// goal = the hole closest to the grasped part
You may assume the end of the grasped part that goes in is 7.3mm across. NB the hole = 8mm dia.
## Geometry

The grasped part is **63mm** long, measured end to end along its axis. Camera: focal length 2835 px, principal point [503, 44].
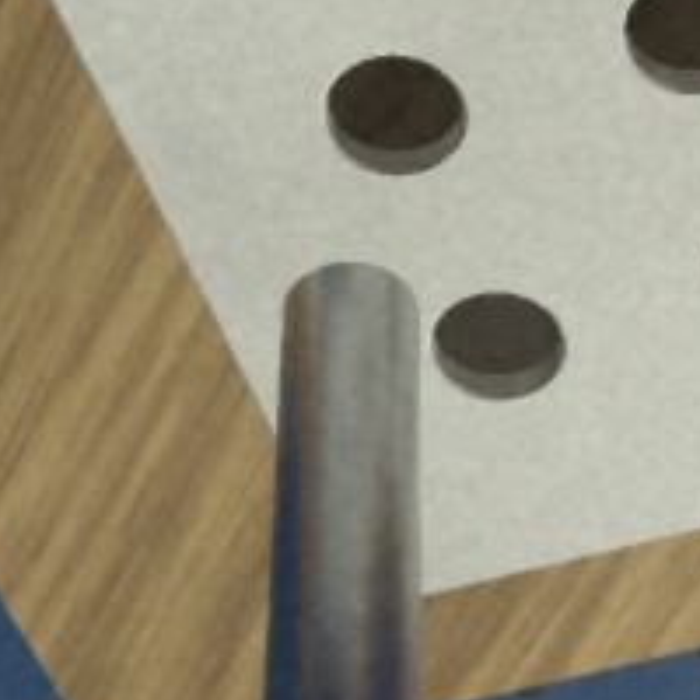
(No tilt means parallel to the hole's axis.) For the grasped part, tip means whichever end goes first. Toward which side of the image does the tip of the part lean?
Left
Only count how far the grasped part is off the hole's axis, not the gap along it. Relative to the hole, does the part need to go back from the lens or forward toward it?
Forward toward the lens, 2 mm.
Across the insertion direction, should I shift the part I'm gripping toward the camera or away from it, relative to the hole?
I should shift it toward the camera.
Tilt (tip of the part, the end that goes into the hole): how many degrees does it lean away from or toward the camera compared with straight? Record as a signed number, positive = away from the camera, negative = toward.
-3°
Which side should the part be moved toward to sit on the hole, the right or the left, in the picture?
right
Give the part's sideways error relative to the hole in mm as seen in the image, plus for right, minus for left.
-1 mm
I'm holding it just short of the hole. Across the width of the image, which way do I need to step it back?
To the right.
